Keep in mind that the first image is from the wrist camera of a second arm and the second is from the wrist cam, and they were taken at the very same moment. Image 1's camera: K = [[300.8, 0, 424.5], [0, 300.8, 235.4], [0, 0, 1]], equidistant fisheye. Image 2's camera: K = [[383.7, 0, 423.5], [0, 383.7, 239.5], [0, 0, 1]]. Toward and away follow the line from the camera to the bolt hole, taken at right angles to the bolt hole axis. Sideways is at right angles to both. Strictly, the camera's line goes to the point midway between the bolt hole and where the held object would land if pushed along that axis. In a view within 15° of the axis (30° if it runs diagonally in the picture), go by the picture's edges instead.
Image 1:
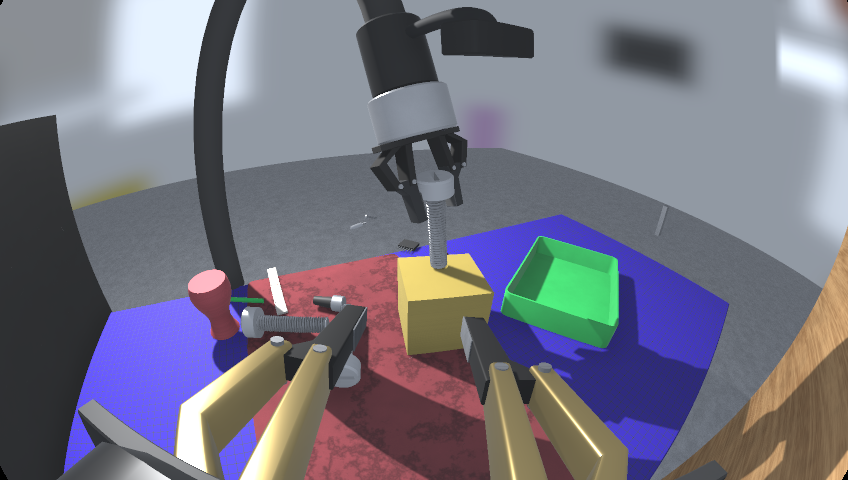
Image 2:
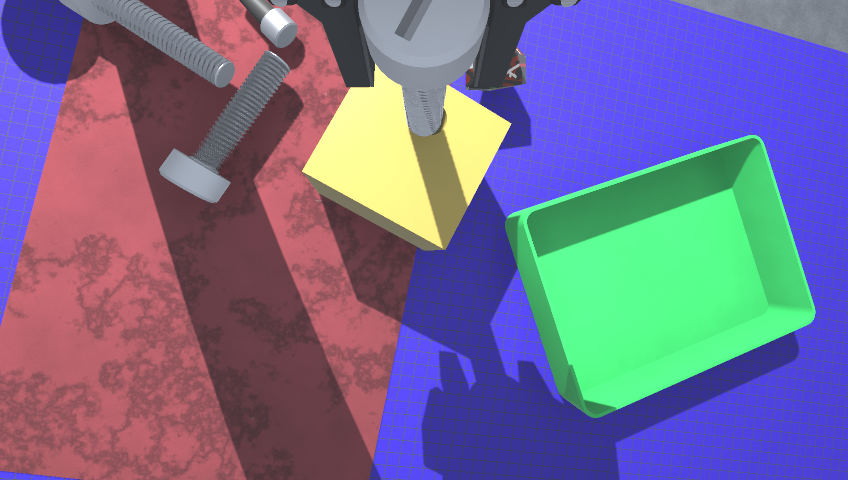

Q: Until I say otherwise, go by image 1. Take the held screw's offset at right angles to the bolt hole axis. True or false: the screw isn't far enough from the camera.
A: True
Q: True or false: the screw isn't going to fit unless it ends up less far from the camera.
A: False
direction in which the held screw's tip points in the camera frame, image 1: [0.06, 0.84, 0.53]
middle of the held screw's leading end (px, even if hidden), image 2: (423,119)
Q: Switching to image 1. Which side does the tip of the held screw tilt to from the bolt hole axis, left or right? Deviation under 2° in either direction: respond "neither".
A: right
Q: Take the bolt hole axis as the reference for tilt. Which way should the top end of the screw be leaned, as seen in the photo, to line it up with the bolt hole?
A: Right
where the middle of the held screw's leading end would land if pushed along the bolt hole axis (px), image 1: (438,267)
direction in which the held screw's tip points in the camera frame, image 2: [0.00, 0.01, 1.00]
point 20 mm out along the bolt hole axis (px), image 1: (440,249)
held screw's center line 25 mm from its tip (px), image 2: (423,103)
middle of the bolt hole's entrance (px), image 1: (439,264)
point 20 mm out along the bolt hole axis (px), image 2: (436,104)
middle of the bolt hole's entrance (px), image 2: (429,117)
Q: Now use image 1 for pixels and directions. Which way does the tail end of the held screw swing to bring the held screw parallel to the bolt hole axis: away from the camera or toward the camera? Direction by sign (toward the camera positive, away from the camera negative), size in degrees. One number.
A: -7
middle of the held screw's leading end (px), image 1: (438,263)
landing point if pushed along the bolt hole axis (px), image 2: (422,122)
